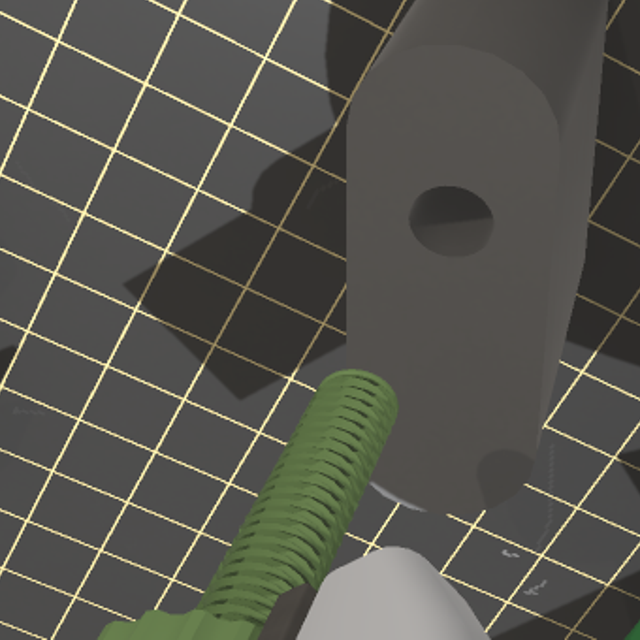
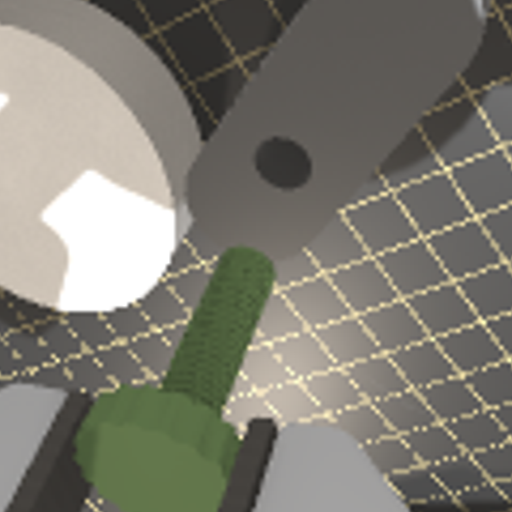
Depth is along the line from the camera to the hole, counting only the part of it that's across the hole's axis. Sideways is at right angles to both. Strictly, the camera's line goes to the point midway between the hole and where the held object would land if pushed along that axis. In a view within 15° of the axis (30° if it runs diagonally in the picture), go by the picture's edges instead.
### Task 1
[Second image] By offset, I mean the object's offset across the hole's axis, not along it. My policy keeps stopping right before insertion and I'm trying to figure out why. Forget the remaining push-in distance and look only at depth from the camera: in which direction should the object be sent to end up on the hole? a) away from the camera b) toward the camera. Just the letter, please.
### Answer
a

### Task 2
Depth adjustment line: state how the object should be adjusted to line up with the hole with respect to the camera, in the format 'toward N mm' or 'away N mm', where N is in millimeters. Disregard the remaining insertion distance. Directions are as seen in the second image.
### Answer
away 1.1 mm

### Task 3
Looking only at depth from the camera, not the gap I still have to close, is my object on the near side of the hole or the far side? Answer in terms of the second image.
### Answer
It's on the near side.

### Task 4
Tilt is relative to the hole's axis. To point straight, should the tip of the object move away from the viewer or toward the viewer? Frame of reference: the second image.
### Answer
away

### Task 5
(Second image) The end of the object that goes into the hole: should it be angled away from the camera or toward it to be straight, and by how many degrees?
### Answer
Away from the camera, 2°

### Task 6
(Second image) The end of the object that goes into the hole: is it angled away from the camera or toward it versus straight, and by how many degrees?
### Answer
Toward the camera, 2°

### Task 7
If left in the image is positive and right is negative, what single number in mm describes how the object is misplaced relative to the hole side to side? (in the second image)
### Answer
-1.7 mm

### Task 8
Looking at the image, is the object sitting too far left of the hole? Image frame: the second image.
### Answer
No
